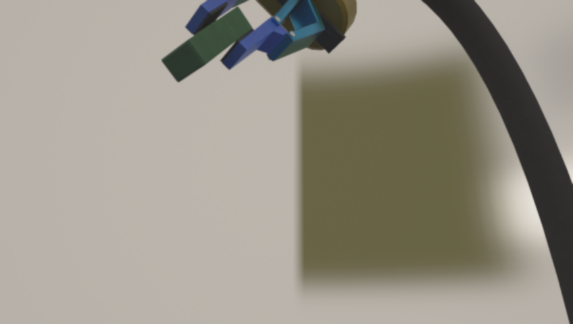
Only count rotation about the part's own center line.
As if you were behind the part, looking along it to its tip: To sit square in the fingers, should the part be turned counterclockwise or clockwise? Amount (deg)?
Clockwise, 13°

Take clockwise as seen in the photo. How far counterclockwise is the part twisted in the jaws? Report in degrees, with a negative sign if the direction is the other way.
-13

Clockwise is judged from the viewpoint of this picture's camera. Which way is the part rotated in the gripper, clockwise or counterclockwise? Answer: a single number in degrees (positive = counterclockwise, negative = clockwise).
-13
